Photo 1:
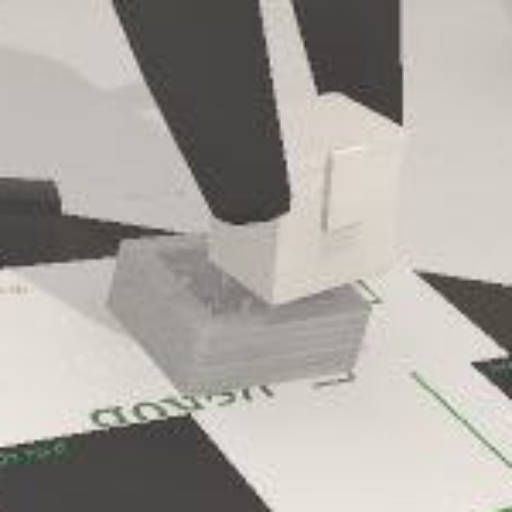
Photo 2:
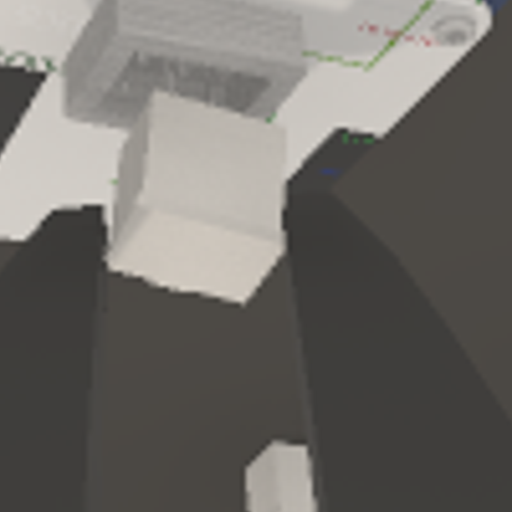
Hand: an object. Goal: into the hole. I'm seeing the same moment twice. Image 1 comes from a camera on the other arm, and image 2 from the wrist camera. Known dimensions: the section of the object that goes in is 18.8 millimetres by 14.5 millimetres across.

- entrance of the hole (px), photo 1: [246, 275]
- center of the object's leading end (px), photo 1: [299, 266]
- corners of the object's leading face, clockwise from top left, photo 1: [207, 260], [323, 227], [390, 271], [272, 308]
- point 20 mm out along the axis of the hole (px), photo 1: [283, 136]
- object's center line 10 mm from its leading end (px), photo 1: [304, 194]
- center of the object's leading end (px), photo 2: [202, 137]
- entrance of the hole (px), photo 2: [183, 94]
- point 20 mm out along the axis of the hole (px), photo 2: [186, 227]
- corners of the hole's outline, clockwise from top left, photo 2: [134, 51], [273, 79], [227, 134], [95, 109]
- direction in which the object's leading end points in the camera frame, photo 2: [0.03, -0.82, 0.57]
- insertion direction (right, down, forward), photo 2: [-0.06, -0.90, 0.43]
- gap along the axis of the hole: 3.4 mm
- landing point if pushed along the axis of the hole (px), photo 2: [201, 116]
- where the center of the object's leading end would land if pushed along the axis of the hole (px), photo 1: [293, 289]
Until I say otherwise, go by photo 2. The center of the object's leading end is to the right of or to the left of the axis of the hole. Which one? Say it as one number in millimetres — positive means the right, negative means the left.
+2.4
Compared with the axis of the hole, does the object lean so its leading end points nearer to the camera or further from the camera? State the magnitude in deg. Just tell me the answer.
8.8° further
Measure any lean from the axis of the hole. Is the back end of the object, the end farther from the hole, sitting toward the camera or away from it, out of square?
Toward the camera
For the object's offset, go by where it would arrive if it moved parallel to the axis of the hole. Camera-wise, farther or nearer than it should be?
Farther
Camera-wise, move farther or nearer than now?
Nearer
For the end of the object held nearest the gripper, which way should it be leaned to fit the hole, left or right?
right
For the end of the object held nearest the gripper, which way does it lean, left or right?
left
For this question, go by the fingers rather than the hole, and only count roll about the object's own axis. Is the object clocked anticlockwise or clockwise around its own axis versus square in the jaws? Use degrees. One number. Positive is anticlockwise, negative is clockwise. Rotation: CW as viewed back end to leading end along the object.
-22.8
